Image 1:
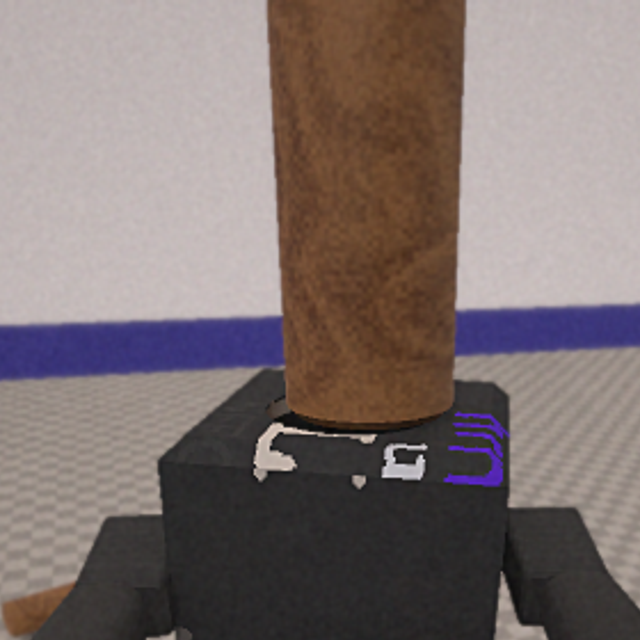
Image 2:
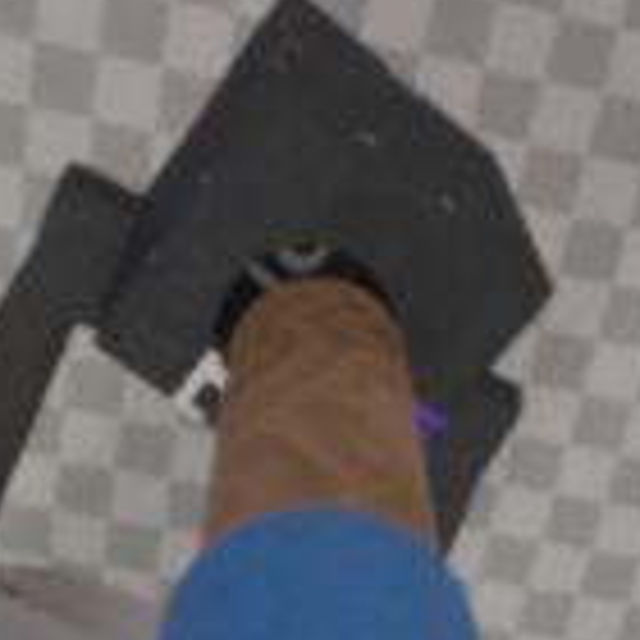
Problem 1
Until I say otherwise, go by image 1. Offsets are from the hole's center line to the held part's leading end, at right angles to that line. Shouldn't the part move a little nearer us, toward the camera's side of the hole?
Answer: No
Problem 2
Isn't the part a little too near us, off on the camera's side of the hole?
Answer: Yes
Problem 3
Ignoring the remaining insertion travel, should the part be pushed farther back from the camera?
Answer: Yes.
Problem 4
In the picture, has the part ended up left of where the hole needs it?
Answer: No
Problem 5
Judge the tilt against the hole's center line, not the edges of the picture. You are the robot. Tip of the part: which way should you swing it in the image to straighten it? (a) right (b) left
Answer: b
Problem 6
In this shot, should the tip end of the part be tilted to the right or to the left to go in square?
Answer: It should be tilted to the left.
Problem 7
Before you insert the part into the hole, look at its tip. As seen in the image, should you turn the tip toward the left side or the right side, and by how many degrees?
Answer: The left side, 2 degrees
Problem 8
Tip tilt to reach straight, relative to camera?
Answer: 2° away from the camera.
